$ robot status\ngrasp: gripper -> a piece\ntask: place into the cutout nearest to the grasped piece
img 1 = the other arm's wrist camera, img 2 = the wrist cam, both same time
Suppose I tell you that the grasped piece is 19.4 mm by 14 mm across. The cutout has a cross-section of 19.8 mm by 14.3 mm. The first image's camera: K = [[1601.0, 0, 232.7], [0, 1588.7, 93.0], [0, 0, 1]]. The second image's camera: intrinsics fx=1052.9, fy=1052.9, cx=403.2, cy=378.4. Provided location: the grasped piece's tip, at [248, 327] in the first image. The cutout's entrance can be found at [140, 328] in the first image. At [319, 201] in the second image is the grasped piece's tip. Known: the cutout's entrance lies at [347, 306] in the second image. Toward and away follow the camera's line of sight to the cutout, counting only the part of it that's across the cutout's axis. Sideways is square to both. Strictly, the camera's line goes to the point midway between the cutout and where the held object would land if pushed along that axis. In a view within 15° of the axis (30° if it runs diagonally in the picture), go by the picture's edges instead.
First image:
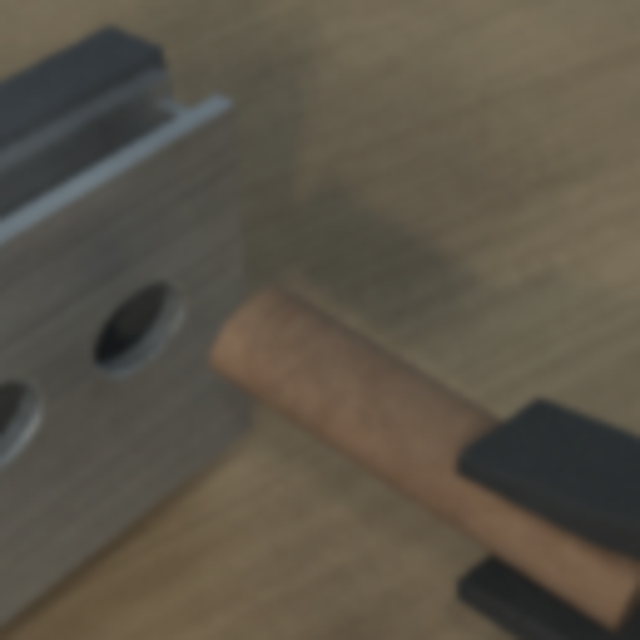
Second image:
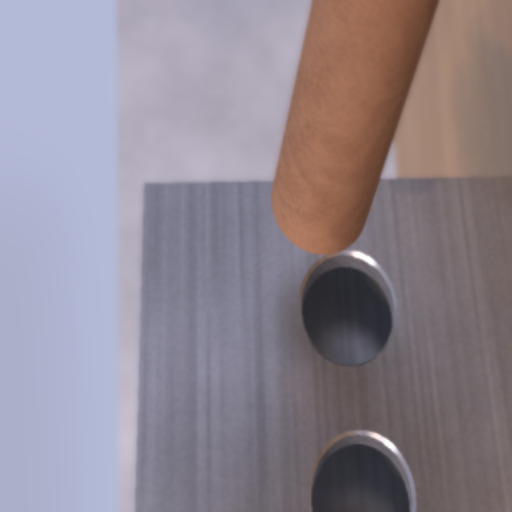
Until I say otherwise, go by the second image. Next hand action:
Swing the piece's tail end 9° left and 6° to the near side, pivoting on its leading end. Roll it 5° counterclockwise, as seen from its tail end. Move the piece 0.0049 m right and 0.0073 m to the near side. Then push it straight in.
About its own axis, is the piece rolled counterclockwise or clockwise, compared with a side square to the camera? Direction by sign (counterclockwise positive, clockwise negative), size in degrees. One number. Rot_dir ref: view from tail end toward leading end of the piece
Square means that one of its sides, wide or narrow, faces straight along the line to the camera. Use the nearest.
10
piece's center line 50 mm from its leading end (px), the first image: [524, 501]
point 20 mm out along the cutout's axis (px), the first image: [231, 382]
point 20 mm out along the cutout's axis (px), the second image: [353, 232]
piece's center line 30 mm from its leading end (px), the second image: [364, 35]
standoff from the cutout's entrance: 0.0167 m
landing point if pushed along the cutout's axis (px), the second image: [318, 265]
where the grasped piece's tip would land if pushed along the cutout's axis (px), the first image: [172, 285]
